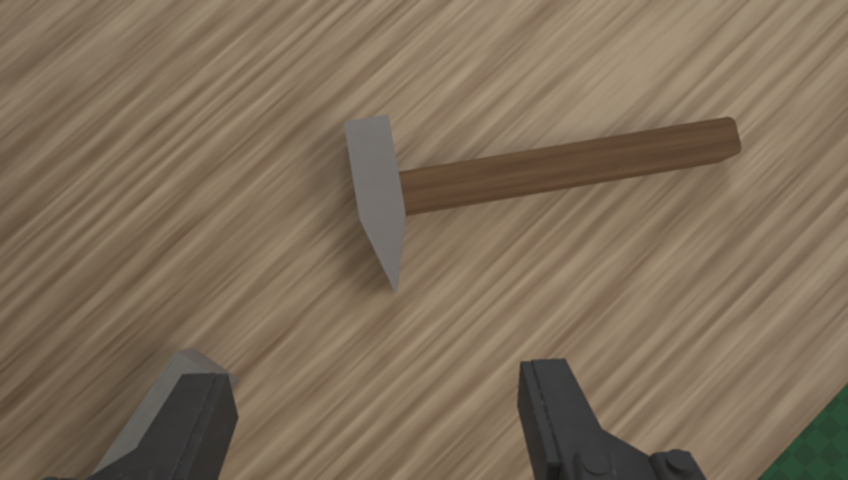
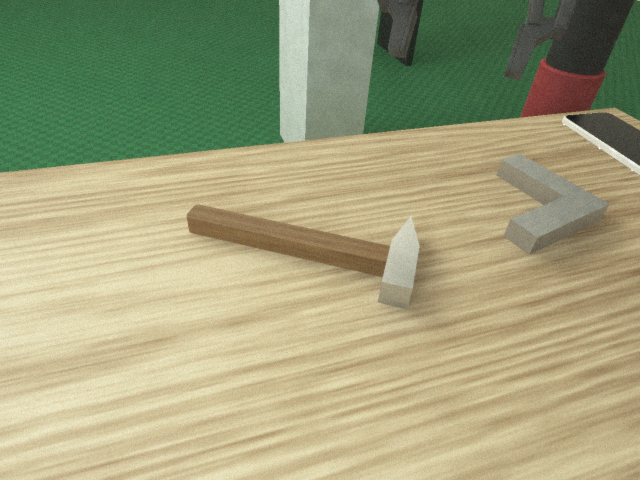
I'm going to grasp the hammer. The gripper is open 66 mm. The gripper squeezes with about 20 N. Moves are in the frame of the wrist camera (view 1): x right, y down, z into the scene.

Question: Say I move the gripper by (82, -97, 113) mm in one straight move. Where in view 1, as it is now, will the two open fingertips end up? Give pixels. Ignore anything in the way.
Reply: (513, 97) and (665, 92)

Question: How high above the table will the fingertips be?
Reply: 29 mm

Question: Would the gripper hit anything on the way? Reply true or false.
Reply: false
